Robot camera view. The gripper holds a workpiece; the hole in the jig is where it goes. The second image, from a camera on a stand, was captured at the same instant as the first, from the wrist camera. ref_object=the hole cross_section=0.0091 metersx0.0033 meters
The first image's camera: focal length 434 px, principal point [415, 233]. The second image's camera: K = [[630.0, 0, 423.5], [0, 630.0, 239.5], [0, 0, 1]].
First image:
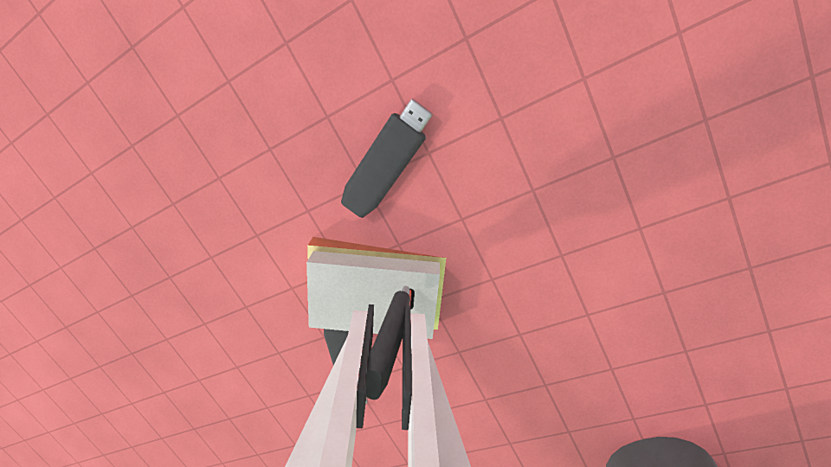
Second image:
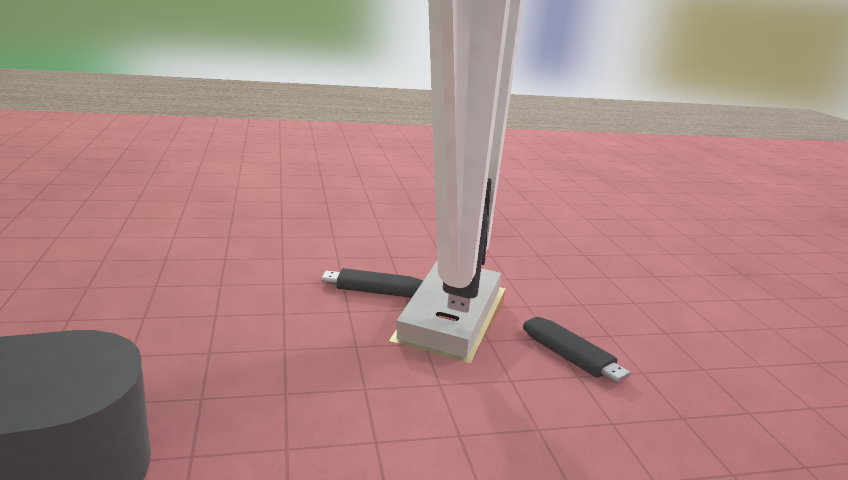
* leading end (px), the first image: [405, 295]
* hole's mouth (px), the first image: [409, 299]
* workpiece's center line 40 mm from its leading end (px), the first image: [376, 376]
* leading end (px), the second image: [457, 309]
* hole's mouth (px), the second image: [447, 316]
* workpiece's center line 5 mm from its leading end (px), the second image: [459, 297]
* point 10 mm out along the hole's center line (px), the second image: [448, 294]
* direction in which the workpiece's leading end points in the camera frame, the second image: [-0.08, 0.91, 0.41]
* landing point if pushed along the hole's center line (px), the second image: [457, 316]
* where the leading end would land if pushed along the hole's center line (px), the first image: [406, 290]
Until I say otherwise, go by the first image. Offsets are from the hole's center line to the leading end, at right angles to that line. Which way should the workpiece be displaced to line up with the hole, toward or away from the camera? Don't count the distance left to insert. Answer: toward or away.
away
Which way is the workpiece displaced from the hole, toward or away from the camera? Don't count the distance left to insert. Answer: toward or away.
toward
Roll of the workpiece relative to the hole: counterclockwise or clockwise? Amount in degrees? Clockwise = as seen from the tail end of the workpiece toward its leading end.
0.0°
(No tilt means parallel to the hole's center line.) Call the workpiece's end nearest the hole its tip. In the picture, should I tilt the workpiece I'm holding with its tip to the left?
Yes
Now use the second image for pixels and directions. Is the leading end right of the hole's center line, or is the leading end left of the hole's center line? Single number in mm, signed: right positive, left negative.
3.7
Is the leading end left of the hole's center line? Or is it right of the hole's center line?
right
